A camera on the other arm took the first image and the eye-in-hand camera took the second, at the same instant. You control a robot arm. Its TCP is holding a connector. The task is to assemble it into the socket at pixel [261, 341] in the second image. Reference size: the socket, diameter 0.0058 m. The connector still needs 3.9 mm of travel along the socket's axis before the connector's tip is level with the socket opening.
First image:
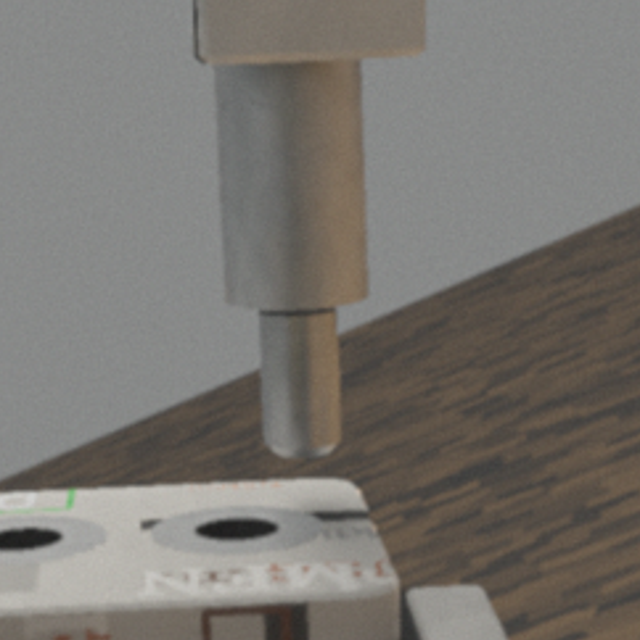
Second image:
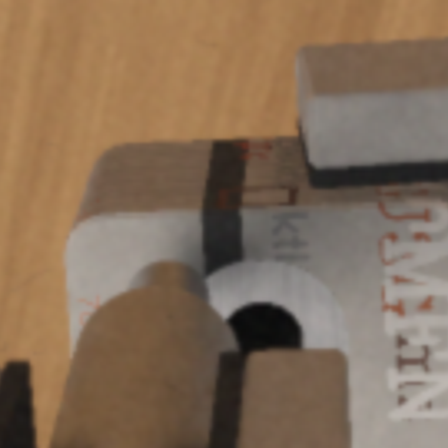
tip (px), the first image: (303, 451)
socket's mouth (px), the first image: (236, 529)
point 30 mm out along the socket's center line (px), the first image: (219, 85)
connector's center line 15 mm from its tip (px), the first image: (294, 241)
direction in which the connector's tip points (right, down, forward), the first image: [0.05, 0.98, 0.18]
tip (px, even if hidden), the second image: (168, 294)
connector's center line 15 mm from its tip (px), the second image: (152, 391)
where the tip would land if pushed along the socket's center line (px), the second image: (173, 273)
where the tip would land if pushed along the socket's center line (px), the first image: (305, 504)
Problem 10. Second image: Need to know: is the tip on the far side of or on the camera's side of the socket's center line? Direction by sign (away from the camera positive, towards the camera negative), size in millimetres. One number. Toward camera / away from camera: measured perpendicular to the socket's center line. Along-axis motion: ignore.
-4
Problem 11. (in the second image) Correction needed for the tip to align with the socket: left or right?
right
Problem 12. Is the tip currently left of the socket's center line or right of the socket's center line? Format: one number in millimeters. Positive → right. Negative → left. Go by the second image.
-7
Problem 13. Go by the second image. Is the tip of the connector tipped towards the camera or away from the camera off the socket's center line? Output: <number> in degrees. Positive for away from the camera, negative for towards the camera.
0
